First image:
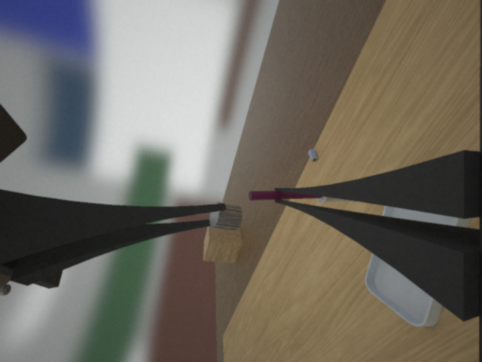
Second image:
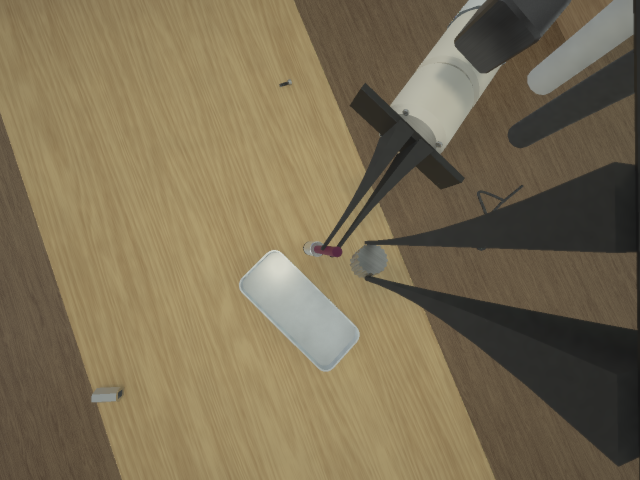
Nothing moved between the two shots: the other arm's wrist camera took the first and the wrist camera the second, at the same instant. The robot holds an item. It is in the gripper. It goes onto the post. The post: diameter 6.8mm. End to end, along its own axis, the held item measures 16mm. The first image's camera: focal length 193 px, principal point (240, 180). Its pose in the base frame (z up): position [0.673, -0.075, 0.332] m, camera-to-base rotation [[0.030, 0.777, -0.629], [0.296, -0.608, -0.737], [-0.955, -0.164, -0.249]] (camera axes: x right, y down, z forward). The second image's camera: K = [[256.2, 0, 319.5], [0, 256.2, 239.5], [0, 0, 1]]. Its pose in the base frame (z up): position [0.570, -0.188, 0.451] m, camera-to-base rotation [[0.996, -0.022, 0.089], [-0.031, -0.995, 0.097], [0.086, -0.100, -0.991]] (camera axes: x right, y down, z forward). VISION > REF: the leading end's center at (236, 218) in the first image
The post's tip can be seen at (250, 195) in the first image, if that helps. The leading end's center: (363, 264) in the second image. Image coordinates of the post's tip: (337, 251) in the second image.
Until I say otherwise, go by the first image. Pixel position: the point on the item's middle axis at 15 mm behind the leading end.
(216, 214)

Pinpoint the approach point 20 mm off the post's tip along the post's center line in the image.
(222, 196)

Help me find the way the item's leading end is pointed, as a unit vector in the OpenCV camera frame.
[0.88, 0.22, 0.42]

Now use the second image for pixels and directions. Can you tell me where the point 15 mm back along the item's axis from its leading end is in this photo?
(371, 259)

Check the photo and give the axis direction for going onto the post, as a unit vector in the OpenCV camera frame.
[-0.22, 0.01, 0.97]

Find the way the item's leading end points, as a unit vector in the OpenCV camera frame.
[-0.15, 0.29, 0.95]

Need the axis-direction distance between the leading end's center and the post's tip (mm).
10.5 mm

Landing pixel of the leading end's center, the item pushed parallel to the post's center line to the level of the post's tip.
(357, 263)

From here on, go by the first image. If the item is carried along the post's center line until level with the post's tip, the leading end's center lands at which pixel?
(251, 217)

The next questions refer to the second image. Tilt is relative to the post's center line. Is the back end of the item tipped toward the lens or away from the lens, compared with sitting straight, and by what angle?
Toward the lens, 7°

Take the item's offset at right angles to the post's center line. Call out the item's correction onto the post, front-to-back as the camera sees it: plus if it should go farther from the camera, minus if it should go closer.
-14.4 mm

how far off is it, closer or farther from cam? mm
farther, 14.4 mm
